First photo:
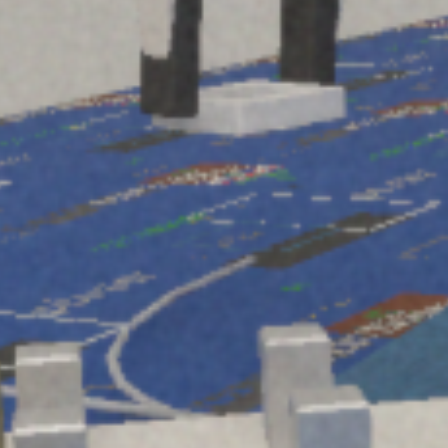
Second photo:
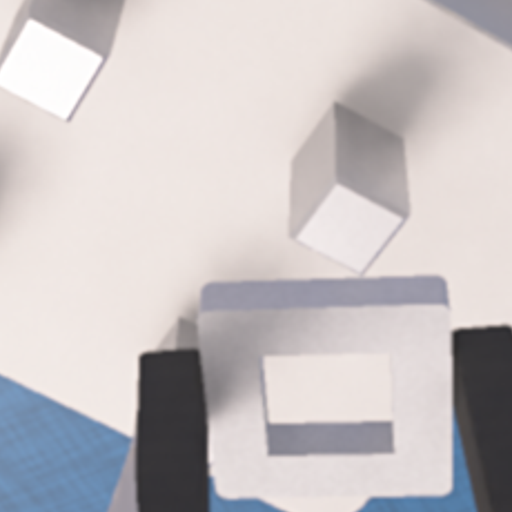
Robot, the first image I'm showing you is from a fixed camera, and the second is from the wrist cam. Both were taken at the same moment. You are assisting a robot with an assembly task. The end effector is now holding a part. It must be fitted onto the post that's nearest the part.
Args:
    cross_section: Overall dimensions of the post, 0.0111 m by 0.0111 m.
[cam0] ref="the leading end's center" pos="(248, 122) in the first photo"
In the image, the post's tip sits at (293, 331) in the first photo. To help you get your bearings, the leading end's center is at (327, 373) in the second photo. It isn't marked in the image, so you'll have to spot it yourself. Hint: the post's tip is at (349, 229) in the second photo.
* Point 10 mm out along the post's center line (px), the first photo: (290, 274)
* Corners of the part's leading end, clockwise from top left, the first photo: (148, 127), (255, 109), (348, 118), (240, 137)
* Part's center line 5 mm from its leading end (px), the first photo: (246, 93)
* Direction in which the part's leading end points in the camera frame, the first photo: [0.06, 0.98, 0.16]
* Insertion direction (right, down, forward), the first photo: [0.06, 0.98, 0.16]
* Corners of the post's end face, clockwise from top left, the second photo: (337, 183), (403, 219), (360, 273), (295, 239)
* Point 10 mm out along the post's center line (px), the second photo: (350, 275)
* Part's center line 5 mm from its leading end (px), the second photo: (327, 405)
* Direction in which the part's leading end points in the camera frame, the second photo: [0.09, -0.52, 0.85]
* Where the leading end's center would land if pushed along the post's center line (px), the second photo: (326, 189)
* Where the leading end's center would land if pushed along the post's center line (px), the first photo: (259, 329)
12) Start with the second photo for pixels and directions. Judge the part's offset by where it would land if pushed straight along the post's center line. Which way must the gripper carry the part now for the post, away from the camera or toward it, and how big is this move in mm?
Away from the camera, 6.0 mm.
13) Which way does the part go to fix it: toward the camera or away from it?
Away from the camera, 6.0 mm.
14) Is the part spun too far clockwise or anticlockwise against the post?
anticlockwise
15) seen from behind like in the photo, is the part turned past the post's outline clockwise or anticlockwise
anticlockwise
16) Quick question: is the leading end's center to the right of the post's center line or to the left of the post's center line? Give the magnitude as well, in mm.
Left, 2.7 mm
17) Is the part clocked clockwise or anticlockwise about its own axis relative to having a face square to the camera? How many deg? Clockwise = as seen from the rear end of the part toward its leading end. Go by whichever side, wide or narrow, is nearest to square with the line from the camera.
Anticlockwise, 2 degrees
